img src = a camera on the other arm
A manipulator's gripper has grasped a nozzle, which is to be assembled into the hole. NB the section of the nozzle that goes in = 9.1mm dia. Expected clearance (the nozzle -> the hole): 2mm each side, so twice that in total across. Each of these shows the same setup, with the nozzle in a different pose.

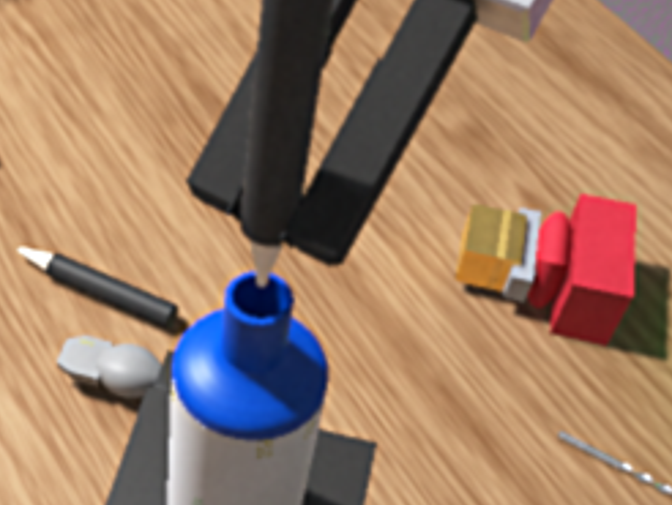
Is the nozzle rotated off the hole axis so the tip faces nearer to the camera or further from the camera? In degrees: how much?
0 degrees
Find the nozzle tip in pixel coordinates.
(261, 283)
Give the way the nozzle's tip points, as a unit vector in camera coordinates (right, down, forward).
[-0.01, 0.60, 0.80]

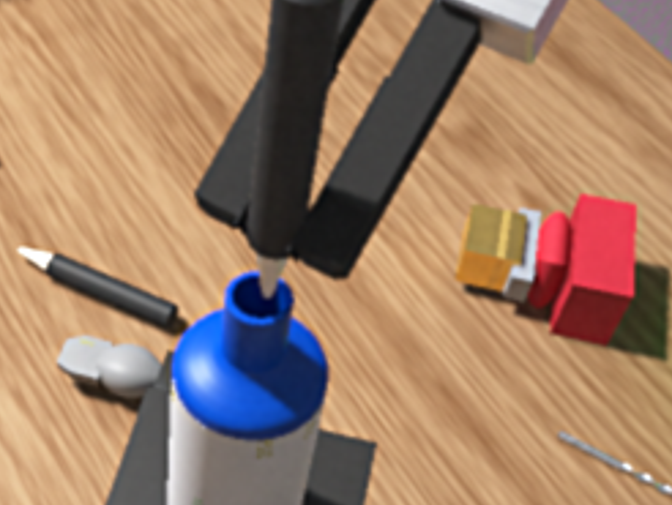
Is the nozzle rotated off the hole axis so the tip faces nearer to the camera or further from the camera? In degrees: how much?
0 degrees
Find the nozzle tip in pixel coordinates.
(267, 294)
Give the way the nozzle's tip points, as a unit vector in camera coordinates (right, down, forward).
[-0.01, 0.60, 0.80]

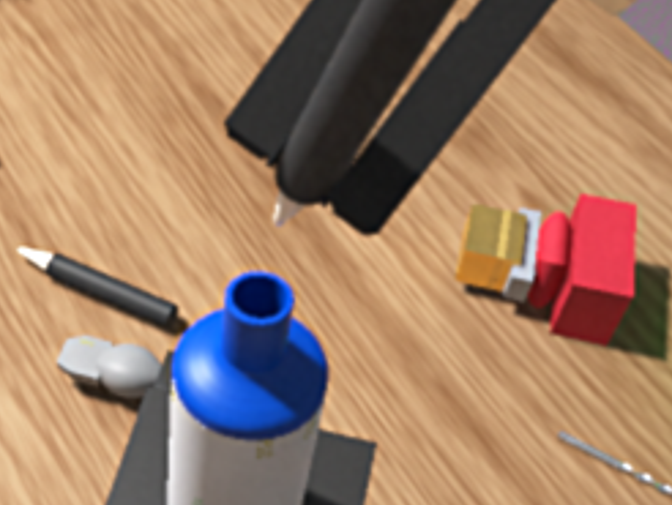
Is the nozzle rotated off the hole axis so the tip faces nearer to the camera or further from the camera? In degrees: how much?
further, 14 degrees
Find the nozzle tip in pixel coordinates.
(278, 222)
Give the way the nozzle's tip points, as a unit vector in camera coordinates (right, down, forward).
[-0.17, 0.36, 0.92]

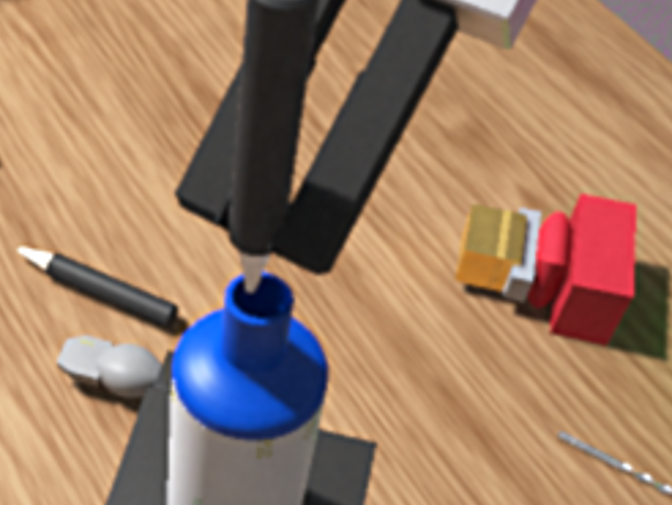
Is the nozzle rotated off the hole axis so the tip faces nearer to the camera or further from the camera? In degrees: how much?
further, 2 degrees
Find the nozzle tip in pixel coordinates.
(250, 289)
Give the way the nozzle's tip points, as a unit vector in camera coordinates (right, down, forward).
[0.00, 0.58, 0.81]

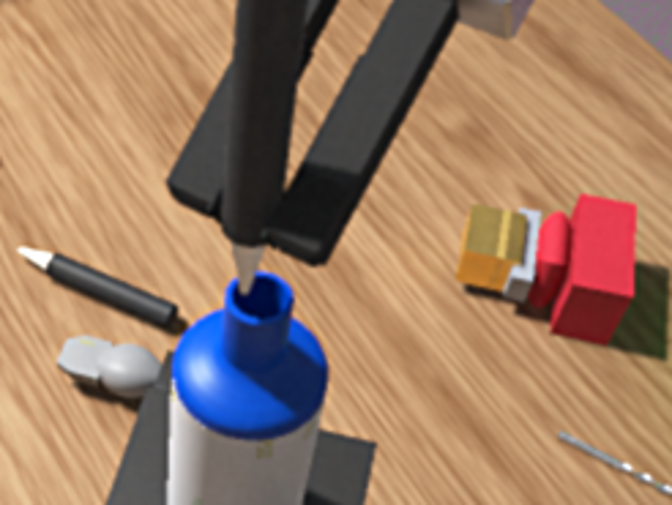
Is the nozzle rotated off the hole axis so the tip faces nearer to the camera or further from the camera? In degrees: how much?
nearer, 4 degrees
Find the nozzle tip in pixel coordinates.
(244, 290)
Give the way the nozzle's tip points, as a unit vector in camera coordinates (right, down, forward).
[-0.01, 0.66, 0.75]

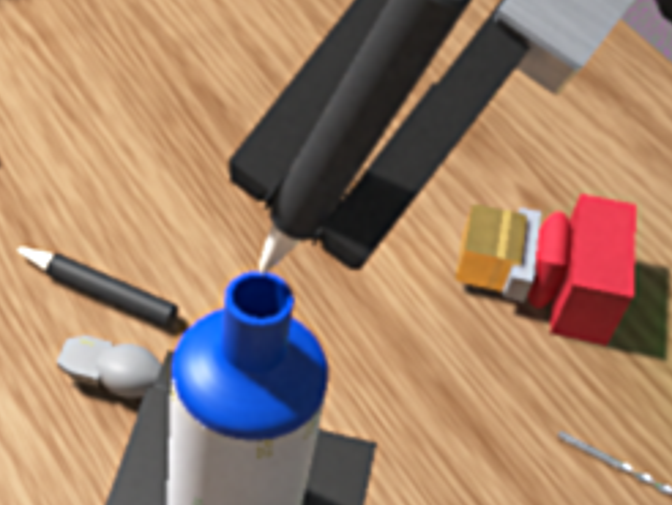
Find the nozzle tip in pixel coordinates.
(262, 271)
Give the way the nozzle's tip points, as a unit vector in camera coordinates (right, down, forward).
[-0.29, 0.55, 0.78]

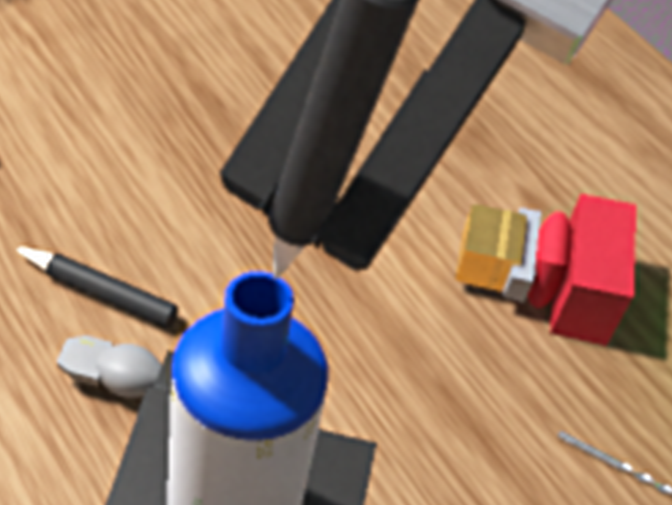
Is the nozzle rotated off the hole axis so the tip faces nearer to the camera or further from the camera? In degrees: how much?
further, 3 degrees
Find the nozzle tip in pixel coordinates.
(276, 275)
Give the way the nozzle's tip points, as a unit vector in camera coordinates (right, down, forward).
[-0.13, 0.53, 0.84]

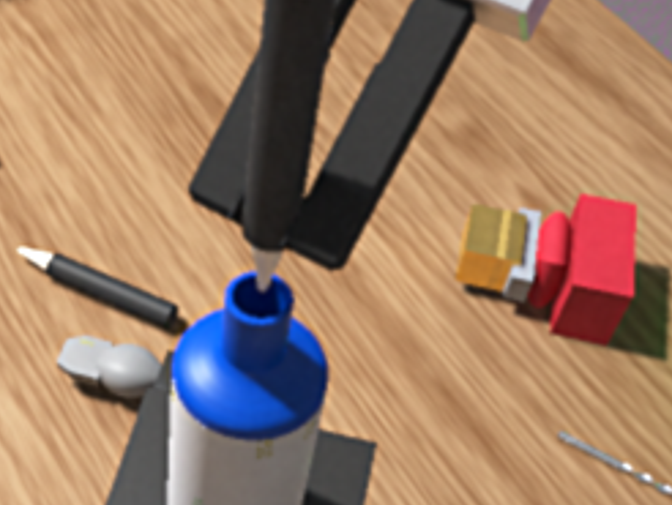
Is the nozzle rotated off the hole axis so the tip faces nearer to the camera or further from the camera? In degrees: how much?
0 degrees
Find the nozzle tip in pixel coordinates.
(262, 287)
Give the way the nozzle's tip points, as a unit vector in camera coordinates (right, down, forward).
[-0.01, 0.60, 0.80]
